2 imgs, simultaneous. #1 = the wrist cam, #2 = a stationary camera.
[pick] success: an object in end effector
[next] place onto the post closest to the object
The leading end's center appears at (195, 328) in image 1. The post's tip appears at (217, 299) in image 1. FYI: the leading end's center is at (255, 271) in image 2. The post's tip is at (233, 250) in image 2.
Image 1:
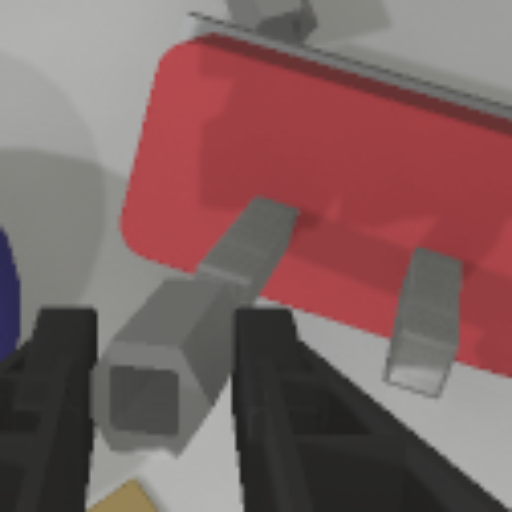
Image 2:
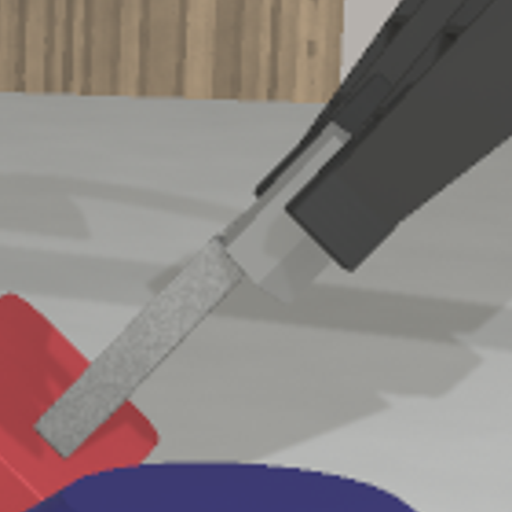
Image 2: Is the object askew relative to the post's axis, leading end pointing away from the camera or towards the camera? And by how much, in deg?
0.0°
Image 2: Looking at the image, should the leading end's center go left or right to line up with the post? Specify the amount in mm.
Left, 5.8 mm
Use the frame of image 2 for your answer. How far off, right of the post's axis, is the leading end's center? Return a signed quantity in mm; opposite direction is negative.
5.8
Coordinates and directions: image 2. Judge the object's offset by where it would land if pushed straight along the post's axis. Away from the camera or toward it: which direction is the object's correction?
Away from the camera.
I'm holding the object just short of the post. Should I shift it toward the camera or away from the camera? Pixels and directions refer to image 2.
I should shift it away from the camera.
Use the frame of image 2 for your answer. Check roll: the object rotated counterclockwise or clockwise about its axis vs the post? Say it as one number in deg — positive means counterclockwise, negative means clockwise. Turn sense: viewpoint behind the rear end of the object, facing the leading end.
13.8
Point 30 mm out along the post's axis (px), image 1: (171, 364)
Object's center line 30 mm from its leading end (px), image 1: (146, 397)
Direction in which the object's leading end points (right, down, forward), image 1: [0.25, -0.34, 0.91]
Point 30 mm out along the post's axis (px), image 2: (338, 141)
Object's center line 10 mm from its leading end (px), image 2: (289, 234)
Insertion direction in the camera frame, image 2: [-0.68, 0.70, 0.24]
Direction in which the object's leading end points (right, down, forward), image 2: [-0.68, 0.70, 0.24]
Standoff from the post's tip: 0.5 mm
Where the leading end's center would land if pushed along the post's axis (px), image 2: (253, 273)
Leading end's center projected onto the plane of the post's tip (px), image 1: (195, 327)
